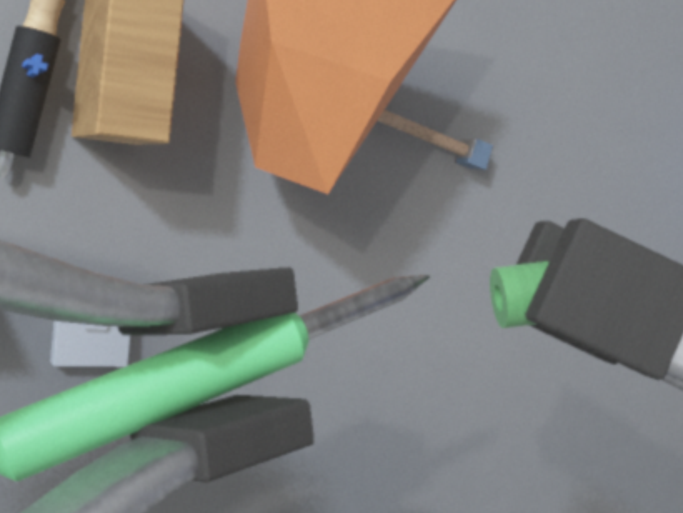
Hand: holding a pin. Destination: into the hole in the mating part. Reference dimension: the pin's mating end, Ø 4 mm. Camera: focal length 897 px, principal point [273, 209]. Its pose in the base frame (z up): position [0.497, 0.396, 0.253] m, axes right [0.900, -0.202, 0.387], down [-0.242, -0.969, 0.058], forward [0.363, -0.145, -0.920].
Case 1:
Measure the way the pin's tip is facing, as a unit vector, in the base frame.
[0.99, 0.09, 0.05]
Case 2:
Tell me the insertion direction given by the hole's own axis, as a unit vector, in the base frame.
[0.93, -0.09, 0.36]
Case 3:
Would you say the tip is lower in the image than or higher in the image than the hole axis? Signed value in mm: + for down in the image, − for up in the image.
-4.9
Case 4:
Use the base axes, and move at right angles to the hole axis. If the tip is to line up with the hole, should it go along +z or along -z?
+z
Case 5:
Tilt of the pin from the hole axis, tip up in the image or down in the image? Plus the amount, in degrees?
14° up
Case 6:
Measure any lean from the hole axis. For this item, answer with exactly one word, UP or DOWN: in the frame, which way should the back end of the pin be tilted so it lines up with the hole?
UP
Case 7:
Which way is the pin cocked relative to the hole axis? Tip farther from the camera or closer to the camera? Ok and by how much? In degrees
16° farther
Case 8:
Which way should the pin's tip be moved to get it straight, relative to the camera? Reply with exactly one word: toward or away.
toward
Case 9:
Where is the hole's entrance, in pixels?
[498, 298]
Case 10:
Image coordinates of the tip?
[429, 276]
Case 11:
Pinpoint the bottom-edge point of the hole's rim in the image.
[500, 311]
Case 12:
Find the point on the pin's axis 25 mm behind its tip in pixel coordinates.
[294, 331]
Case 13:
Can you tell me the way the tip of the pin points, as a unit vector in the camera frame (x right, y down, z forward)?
[0.90, -0.32, 0.30]
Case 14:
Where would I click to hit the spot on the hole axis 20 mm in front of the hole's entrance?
[377, 312]
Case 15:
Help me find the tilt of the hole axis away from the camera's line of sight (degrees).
76
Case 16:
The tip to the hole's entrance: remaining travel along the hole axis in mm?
10.7 mm
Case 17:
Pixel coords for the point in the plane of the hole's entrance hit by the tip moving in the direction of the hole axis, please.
[493, 268]
